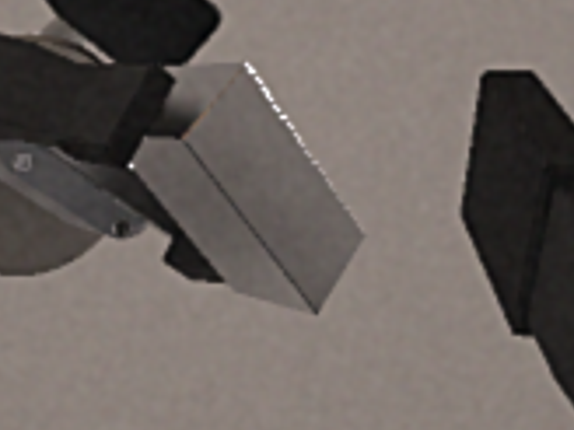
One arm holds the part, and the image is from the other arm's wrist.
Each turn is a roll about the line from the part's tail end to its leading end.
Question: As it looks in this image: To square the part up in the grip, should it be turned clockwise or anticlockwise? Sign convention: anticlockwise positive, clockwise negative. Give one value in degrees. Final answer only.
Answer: 13
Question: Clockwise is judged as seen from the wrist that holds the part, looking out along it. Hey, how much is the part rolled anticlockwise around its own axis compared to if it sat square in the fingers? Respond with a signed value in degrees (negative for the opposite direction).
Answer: 13
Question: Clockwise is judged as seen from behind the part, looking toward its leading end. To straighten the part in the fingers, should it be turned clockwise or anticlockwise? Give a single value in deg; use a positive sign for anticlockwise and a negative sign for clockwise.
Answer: -13
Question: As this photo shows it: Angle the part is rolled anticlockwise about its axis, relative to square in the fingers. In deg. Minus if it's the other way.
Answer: -13
